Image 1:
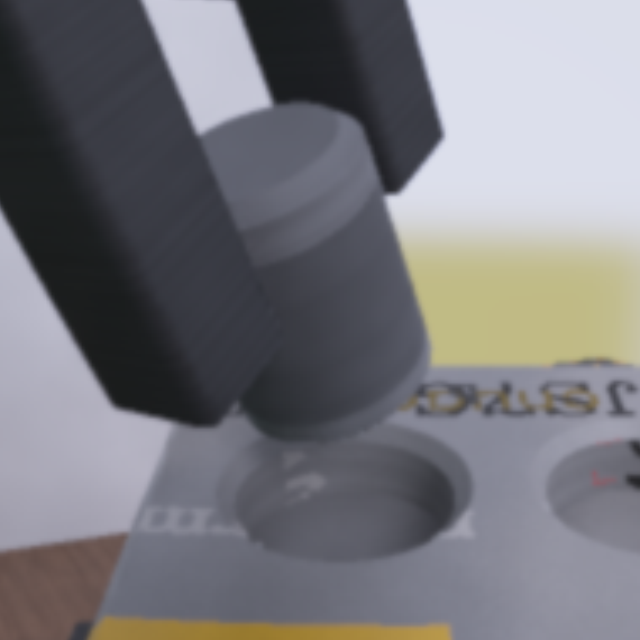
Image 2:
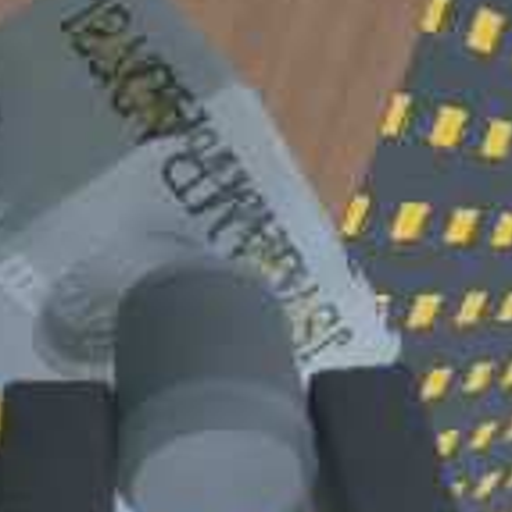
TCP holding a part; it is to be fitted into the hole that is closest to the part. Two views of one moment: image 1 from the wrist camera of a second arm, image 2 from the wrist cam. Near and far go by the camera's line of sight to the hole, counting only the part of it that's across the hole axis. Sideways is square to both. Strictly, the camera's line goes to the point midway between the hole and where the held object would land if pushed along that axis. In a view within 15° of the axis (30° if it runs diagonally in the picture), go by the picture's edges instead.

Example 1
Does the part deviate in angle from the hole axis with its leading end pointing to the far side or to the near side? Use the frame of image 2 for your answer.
far side

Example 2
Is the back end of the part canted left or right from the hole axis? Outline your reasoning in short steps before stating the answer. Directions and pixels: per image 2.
Leading end at (200, 315)
30 mm back along its center line: (216, 474)
If it were straight, that would be at (298, 475)
The difference has a component of 69.8 px left
At about 8.52 px/mm, that's 69.8 / 8.52 = 8.2 mm
Its back end leans asin(8.2 / 30) = 16° that way, so its leading end points right
Final answer: left

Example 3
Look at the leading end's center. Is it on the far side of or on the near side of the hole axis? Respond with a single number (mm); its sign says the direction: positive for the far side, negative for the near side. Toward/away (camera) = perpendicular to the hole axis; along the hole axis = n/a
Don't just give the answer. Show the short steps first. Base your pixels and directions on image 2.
Image 2: leading end at (200, 315), hole at (129, 312)
Image 1: leading end at (339, 382), hole at (344, 483)
Let g be the gap along the axis, d the offset away from image 2's camera, and s the offset to the right in image 2
s ≈ 8.5 mm
In image 2 it looks 4.9 mm out along the axis: 0.75 g + 0.66 d - 0.02 s = 4.9
In image 1 it looks -0.2 mm across the axis (right is positive): 0.98 d + 0.21 s = -0.2
Solving: g = 8.5 mm, d = -2.0 mm
Final answer: -2.0
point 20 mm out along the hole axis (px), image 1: (338, 324)
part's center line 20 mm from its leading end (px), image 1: (284, 246)
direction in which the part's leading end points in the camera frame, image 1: [0.26, 0.75, 0.61]
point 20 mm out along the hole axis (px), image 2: (182, 410)
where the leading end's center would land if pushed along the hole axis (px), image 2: (176, 276)
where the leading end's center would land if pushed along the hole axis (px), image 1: (341, 444)
